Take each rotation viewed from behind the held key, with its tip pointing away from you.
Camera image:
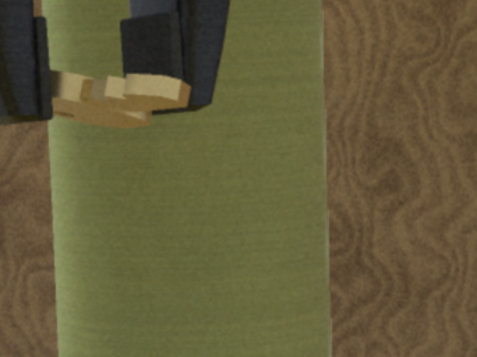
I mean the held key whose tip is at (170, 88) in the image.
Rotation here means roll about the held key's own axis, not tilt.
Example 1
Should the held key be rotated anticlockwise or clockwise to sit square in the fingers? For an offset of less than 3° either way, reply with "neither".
Clockwise
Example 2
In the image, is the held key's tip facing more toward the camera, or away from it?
Toward
